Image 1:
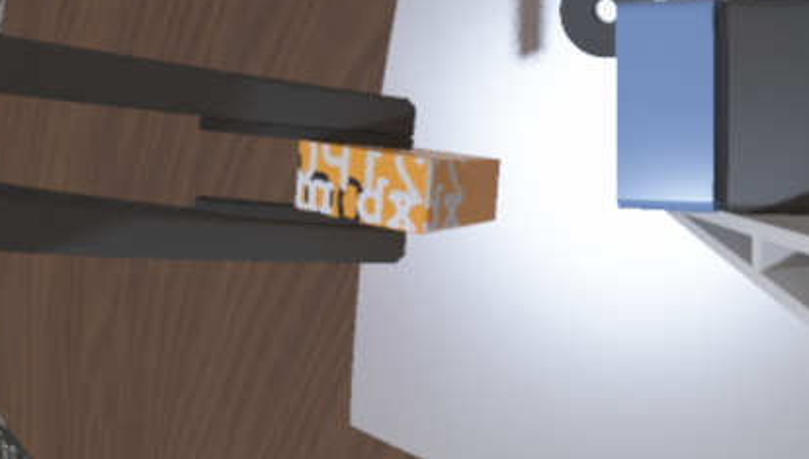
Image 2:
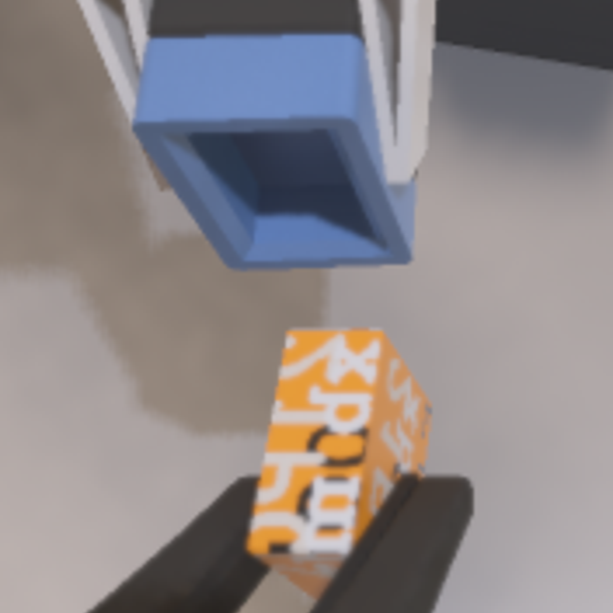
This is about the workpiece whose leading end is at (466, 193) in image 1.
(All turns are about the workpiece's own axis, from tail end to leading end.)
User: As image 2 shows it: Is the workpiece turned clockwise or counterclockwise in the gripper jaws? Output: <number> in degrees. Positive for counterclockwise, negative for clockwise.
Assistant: 0
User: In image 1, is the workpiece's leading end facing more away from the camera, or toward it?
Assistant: Toward
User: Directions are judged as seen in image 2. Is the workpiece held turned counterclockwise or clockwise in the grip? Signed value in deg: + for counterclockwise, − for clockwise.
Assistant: 0
